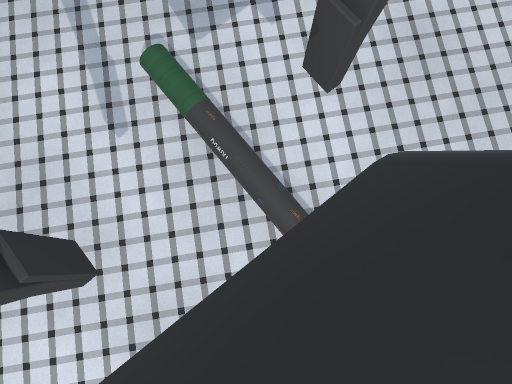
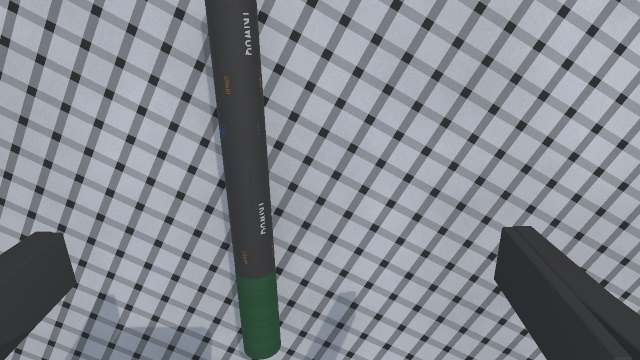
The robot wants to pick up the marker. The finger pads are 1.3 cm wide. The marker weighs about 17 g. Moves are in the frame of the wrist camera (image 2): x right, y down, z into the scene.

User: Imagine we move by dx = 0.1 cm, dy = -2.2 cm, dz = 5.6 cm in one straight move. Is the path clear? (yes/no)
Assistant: yes

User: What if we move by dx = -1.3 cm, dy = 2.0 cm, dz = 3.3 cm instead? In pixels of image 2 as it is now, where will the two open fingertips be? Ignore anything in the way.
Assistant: (93, 303) and (403, 300)

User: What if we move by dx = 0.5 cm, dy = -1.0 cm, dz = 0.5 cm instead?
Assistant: (103, 212) and (507, 206)
